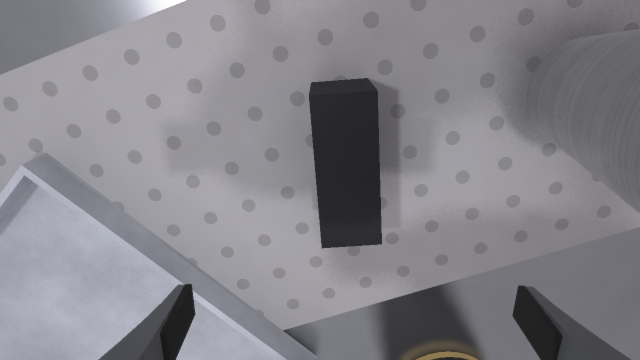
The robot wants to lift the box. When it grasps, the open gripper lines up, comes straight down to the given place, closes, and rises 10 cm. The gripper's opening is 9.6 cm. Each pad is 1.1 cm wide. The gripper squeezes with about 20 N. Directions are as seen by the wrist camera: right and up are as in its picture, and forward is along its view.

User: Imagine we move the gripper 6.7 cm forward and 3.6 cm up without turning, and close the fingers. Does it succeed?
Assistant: No

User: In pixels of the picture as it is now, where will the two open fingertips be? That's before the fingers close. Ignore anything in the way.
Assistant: (236, 178) and (446, 179)

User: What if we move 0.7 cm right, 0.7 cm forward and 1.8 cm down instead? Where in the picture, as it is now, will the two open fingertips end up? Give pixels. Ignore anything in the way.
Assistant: (223, 349) and (528, 351)

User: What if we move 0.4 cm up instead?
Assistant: (194, 285) and (514, 286)

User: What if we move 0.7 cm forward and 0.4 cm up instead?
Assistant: (199, 281) and (503, 282)

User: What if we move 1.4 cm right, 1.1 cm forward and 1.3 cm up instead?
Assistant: (246, 248) and (541, 249)

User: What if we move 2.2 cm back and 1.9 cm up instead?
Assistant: (168, 246) and (554, 248)

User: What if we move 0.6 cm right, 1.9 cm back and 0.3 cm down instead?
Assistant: (194, 332) and (572, 334)
